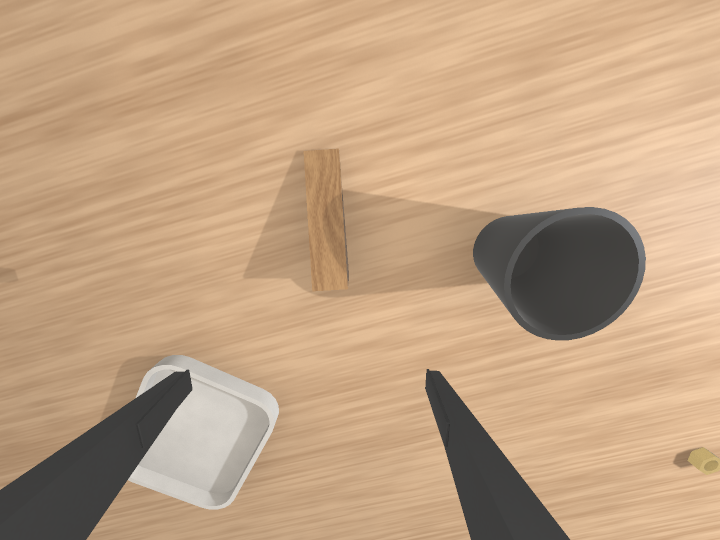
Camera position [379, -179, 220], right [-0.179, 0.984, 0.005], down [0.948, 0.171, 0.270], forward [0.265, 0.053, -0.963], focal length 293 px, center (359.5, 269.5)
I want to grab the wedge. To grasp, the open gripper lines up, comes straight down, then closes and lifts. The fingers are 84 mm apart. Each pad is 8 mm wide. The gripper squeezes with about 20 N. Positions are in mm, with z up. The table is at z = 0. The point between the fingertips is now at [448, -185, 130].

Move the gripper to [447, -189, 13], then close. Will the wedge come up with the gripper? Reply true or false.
true

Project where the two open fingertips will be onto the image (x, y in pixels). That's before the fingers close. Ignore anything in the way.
[271, 279] and [385, 279]

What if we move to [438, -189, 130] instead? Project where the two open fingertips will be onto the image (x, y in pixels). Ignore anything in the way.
[178, 352] and [419, 352]
